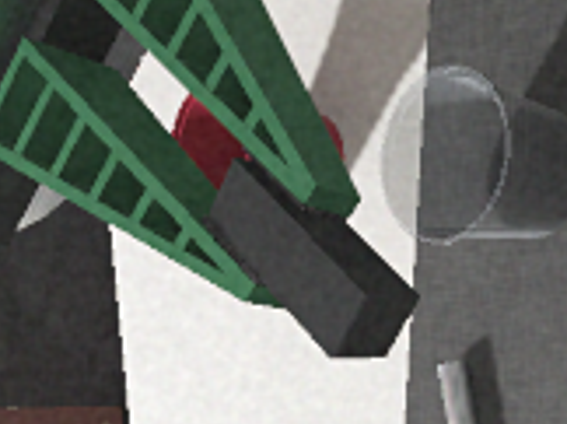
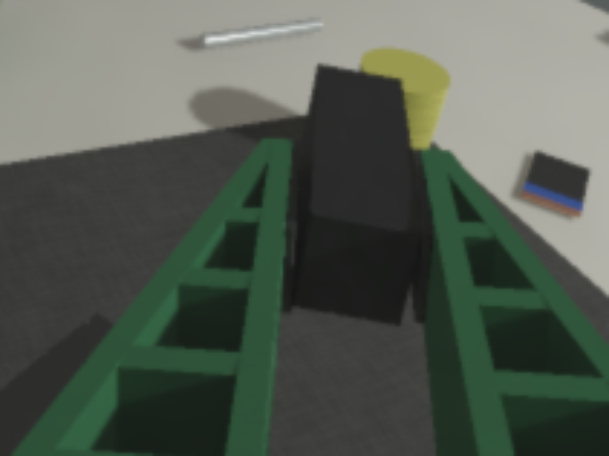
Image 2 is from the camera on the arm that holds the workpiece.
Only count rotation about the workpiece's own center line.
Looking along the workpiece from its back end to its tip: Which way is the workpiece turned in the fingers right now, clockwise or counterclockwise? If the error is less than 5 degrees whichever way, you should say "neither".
Clockwise
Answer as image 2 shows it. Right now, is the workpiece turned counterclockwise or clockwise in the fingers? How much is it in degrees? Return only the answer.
8 degrees clockwise
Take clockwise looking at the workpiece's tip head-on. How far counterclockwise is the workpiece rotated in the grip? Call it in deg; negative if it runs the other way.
+8
